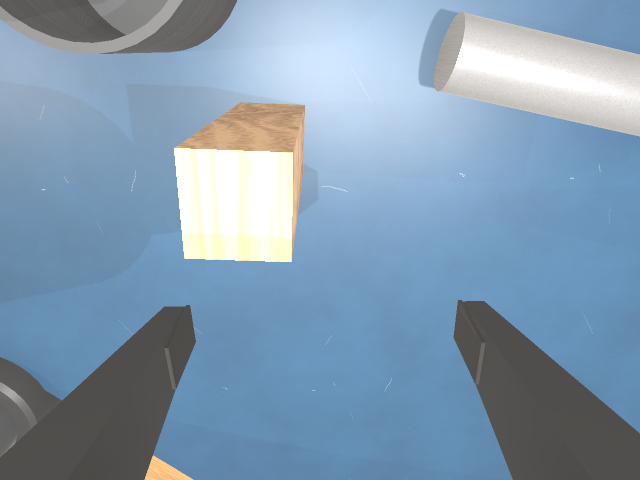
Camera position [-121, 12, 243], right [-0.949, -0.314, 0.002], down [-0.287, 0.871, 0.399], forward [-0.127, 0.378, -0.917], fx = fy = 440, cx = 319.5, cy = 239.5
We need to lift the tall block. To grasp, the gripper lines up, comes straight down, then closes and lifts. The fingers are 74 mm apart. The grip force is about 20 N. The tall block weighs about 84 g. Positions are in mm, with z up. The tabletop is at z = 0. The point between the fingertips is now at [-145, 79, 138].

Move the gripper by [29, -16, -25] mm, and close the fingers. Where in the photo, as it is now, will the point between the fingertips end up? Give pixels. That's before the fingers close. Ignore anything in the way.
[251, 208]

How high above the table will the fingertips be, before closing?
113 mm

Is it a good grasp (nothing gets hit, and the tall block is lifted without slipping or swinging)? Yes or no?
Yes
